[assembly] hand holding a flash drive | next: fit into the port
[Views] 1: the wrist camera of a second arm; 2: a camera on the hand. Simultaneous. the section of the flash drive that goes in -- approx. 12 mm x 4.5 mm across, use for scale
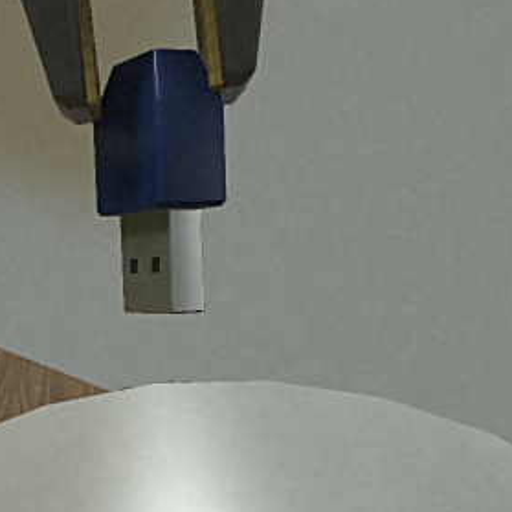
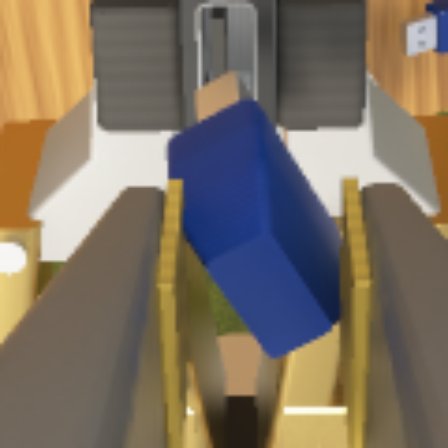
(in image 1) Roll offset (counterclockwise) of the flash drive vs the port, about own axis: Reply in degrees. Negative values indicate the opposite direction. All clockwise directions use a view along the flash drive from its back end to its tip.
29
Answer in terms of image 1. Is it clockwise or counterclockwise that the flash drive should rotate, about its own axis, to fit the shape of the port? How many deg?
29° clockwise
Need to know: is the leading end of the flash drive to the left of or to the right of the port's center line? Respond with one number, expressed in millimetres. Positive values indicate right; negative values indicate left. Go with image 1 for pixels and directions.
2
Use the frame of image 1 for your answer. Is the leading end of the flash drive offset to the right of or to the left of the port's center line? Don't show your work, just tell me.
Right
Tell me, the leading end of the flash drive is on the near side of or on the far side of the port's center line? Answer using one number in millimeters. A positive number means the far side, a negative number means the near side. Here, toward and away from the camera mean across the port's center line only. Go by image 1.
-2
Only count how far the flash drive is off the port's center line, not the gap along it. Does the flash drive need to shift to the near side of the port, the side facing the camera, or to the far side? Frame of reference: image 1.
far
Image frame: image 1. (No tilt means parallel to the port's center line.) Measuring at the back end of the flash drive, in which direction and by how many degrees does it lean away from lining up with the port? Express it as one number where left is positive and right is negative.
-4°
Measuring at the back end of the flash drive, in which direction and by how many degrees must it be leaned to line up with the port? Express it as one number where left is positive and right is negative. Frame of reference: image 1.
+4°
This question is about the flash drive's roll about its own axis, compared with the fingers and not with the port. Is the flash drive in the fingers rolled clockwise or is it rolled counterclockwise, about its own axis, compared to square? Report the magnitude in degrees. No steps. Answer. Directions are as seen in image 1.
29° counterclockwise
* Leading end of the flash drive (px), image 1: [162, 312]
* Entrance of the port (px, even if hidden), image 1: [156, 392]
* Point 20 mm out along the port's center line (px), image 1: [138, 229]
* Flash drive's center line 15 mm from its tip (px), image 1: [158, 185]
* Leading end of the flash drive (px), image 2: [245, 127]
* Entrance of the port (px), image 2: [227, 64]
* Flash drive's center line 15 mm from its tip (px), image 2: [256, 204]
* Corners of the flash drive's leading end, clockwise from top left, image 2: [193, 90], [234, 68], [295, 163], [255, 184]
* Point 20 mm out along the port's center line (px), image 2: [223, 155]
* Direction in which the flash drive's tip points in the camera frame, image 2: [-0.08, -0.42, 0.90]
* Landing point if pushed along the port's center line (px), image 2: [245, 85]
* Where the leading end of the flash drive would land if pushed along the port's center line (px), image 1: [171, 392]
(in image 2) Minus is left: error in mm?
2 mm
